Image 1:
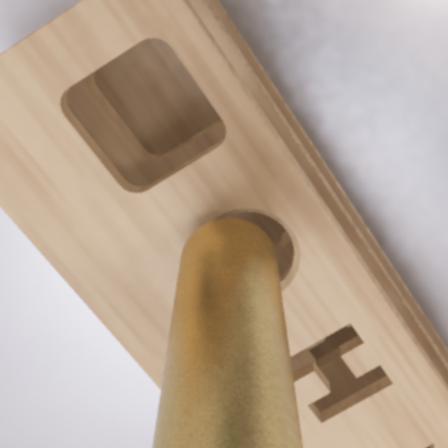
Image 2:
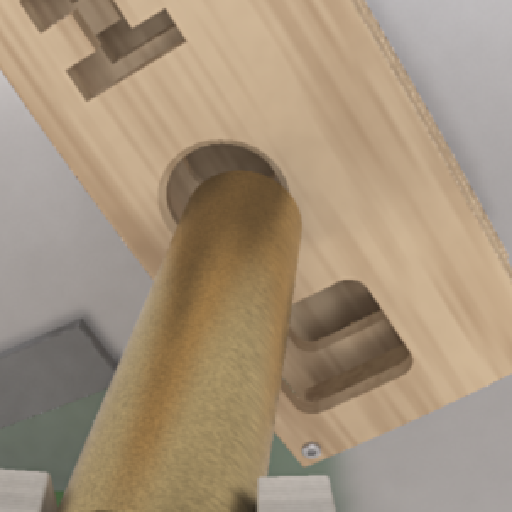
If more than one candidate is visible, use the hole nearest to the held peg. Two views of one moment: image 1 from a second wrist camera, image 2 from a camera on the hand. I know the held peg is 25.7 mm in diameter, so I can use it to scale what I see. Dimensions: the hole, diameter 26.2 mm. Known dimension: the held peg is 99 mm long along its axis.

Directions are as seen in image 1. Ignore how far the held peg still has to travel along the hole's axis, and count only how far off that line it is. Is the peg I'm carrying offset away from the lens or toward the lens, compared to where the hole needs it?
It's offset toward the lens.
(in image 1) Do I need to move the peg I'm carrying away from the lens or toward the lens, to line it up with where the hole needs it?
I need to move it away from the lens.
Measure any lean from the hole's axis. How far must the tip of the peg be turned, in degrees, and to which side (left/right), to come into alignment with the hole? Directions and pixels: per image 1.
4 degrees, right
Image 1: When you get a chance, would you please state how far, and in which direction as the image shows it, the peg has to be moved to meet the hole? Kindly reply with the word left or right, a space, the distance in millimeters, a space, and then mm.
right 5.1 mm
